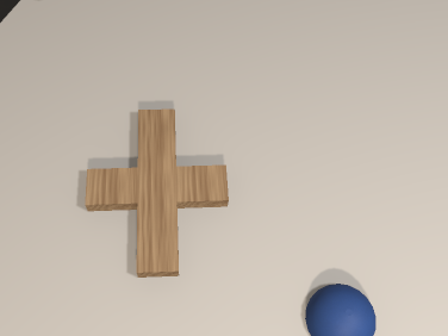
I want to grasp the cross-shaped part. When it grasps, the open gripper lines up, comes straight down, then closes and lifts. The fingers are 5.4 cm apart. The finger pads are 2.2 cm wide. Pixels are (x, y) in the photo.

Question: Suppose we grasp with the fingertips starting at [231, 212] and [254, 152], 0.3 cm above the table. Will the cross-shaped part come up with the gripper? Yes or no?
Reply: No
